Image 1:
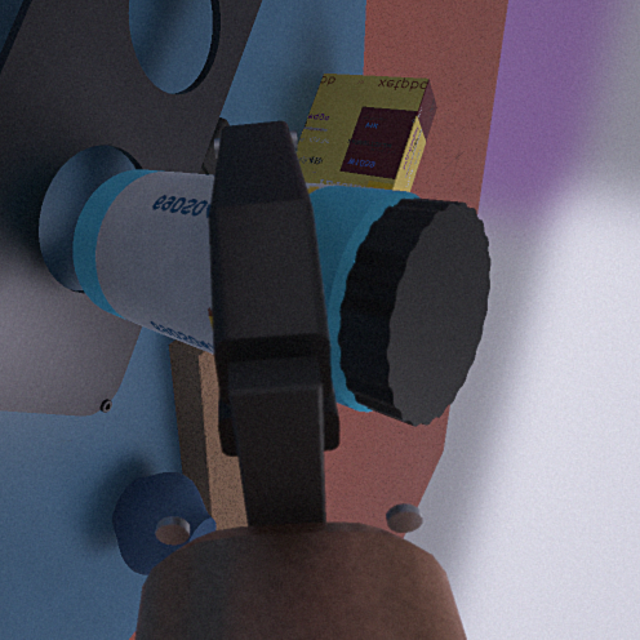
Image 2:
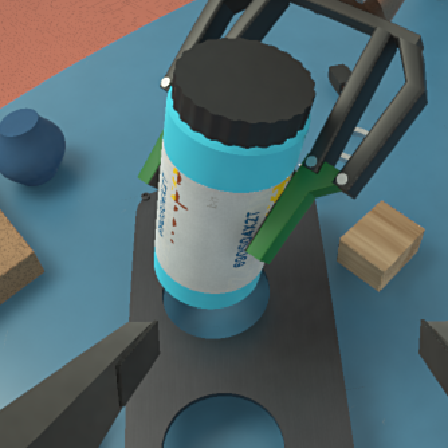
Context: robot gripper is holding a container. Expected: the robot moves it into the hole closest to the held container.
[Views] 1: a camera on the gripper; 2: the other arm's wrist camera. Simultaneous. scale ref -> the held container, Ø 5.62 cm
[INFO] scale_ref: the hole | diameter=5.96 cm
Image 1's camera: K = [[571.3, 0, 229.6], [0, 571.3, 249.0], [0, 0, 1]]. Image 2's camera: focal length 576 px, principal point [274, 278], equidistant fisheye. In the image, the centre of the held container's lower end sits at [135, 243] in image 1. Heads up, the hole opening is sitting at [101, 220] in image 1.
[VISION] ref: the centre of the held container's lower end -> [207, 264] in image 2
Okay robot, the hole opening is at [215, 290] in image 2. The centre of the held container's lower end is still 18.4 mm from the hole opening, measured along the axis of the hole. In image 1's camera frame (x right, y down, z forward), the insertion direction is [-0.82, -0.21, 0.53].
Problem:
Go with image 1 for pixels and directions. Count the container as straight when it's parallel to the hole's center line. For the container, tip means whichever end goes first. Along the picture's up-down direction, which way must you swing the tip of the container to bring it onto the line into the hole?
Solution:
Upward

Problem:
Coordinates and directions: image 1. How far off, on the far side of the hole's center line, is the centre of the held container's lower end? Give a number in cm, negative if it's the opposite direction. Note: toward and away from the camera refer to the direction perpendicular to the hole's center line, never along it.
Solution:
+0.21

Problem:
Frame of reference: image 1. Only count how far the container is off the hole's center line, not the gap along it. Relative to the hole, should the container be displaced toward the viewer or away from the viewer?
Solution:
Toward the viewer

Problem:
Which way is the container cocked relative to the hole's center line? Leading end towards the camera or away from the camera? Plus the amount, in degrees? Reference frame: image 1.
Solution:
11° away

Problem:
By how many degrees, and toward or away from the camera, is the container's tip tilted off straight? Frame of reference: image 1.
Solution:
11 degrees, away from the camera.

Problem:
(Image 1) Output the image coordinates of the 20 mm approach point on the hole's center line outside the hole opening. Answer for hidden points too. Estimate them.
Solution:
[138, 230]

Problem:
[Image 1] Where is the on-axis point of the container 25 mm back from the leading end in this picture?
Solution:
[178, 253]

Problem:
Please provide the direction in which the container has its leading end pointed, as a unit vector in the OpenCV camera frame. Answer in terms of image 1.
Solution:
[-0.71, -0.15, 0.69]

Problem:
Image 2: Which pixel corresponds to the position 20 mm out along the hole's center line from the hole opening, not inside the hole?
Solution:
[212, 270]

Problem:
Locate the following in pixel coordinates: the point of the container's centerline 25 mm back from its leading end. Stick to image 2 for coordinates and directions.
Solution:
[212, 235]

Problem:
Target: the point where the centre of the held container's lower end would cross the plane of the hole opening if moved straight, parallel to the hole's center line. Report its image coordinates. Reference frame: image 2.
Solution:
[210, 283]

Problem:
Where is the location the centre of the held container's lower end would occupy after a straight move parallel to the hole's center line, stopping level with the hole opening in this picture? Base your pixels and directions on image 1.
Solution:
[101, 233]
